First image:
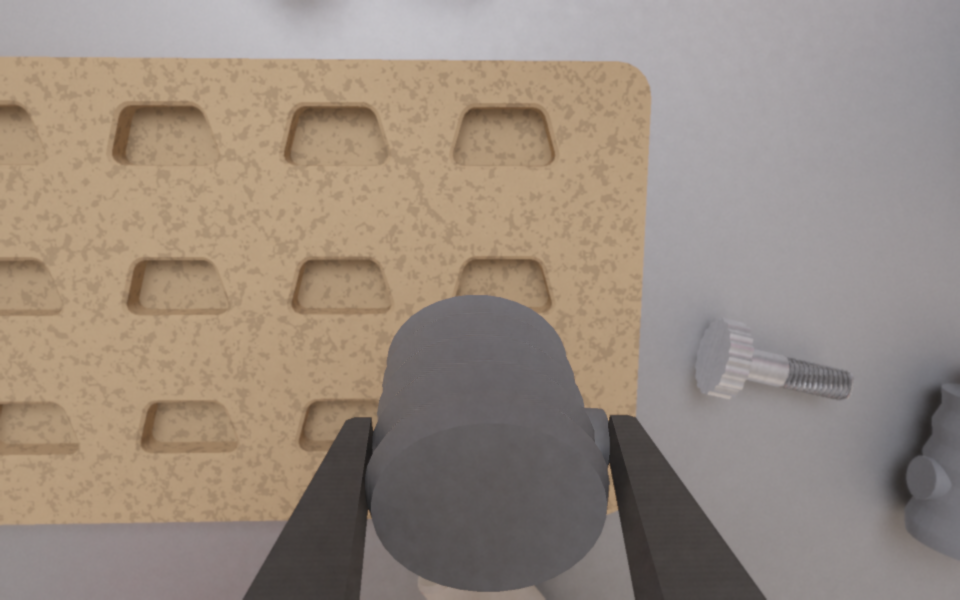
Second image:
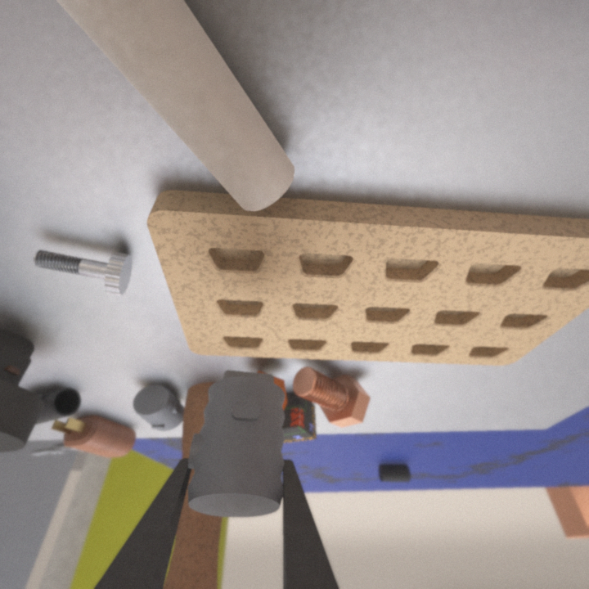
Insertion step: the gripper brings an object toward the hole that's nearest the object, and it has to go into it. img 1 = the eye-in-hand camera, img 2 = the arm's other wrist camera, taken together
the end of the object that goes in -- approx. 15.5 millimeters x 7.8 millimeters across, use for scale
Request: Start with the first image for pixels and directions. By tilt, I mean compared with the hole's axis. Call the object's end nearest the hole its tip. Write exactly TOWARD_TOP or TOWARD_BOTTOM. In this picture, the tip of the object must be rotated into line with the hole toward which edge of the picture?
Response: TOWARD_BOTTOM

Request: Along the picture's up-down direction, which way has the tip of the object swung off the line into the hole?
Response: Upward

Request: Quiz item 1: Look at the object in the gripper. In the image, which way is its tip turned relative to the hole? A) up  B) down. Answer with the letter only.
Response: A

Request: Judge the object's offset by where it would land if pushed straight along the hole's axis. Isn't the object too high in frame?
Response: No

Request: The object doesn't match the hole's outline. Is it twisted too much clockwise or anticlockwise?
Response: clockwise

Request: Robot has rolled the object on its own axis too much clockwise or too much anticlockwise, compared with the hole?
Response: clockwise

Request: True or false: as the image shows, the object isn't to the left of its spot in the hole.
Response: False

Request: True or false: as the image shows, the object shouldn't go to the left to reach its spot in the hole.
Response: True

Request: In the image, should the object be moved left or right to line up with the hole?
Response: Right
